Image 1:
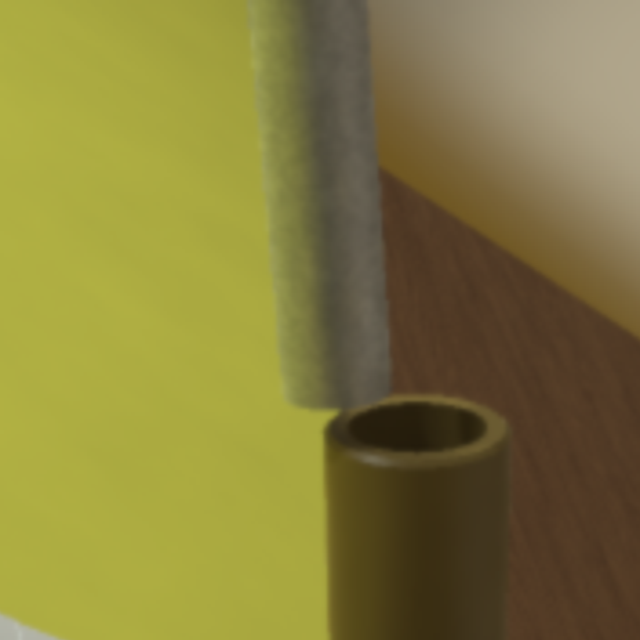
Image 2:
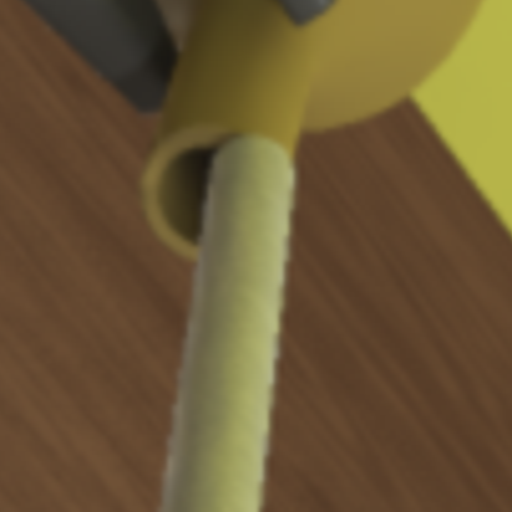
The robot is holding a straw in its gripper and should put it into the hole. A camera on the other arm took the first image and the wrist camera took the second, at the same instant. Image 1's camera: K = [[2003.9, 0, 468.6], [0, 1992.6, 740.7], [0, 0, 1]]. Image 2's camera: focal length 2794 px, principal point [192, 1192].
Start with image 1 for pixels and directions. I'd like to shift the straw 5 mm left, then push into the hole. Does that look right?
Not yet. That move goes the wrong way. Swing the straw's back end 3 deg right, pivoting on its tip. Shift the straw 5 mm right. Then push it straight in.
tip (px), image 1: [337, 392]
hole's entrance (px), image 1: [417, 426]
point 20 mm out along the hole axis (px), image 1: [416, 133]
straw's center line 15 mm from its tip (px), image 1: [320, 170]
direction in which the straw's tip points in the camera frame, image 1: [0.04, 0.88, 0.48]
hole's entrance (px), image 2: [209, 197]
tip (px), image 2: [252, 176]
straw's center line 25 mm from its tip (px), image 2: [235, 312]
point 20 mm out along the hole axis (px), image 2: [179, 303]
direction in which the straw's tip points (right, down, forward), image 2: [0.07, -0.70, 0.71]
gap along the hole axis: 3 mm
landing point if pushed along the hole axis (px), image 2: [255, 162]
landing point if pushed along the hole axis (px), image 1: [338, 429]
